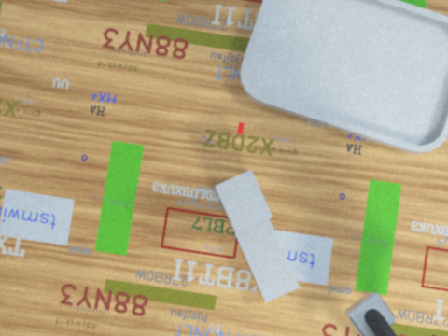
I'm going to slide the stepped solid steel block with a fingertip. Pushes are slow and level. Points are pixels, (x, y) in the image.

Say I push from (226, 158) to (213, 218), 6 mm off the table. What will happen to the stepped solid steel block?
It slides, and turns counterclockwise by about 25° (seen from above).
